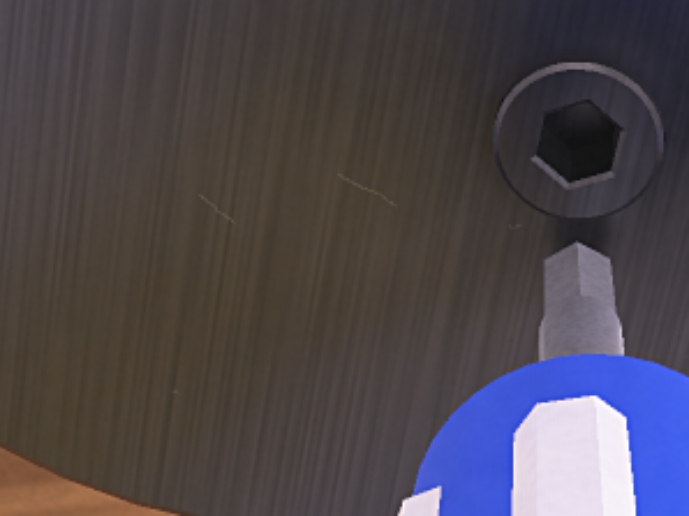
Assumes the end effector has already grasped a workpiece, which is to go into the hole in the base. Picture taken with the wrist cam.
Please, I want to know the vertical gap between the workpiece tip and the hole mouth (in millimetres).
1.7 mm
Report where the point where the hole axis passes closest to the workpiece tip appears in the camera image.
[577, 154]
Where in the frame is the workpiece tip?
[577, 275]
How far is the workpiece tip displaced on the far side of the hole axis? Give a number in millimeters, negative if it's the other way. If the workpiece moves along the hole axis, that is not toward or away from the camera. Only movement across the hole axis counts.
9.2
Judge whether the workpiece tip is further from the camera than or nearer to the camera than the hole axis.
Further
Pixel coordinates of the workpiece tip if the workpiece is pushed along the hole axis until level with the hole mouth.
[578, 265]
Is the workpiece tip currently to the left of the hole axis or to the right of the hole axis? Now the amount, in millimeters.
Right, 0.8 mm
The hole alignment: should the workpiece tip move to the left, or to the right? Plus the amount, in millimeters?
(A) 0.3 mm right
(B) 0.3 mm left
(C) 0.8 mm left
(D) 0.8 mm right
C
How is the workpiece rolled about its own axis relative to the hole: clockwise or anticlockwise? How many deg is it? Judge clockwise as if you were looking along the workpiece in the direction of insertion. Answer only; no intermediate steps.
Anticlockwise, 12.5°
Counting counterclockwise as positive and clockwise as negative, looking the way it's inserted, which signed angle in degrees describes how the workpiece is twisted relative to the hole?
12.5°
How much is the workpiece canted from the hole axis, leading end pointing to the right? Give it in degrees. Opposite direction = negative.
-3.1
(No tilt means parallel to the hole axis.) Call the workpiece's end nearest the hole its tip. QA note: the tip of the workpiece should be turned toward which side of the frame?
Right
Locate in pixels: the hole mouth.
[578, 145]
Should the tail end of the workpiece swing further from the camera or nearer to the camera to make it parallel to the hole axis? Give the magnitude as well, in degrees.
Further, 4.4°
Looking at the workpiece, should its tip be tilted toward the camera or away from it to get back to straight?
toward
